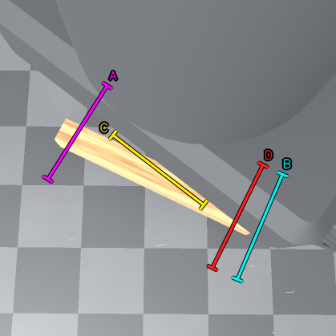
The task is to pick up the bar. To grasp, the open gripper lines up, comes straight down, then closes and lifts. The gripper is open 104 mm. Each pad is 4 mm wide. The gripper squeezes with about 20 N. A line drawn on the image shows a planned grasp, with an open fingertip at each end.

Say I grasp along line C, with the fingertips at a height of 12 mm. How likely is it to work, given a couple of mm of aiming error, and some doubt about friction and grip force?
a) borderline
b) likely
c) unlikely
c
